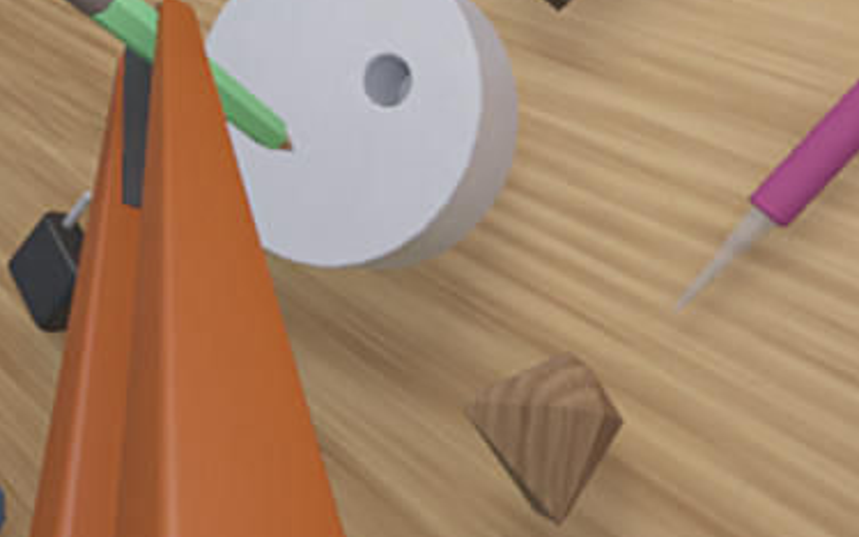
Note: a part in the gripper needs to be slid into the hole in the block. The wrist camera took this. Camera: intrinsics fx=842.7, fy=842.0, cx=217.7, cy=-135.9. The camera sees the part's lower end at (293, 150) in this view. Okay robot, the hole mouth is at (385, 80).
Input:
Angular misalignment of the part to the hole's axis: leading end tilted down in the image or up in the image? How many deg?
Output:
Down, 12 degrees

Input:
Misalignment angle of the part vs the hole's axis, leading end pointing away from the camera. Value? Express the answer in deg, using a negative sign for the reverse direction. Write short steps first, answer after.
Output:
Leading end at (293, 150)
50 mm back along its center line: (213, 87)
If it were straight, that would be at (179, 124)
The difference has a component of 18.8 px toward the camera
At about 3.58 px/mm, that's 18.8 / 3.58 = 5.3 mm
Its rear end leans asin(5.3 / 50) = 6° that way, so its leading end points away from the camera
Answer: +6
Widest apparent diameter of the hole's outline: 54 px
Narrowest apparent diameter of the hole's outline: 48 px
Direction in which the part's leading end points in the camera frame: [0.42, 0.53, 0.74]
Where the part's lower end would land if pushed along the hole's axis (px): (367, 167)
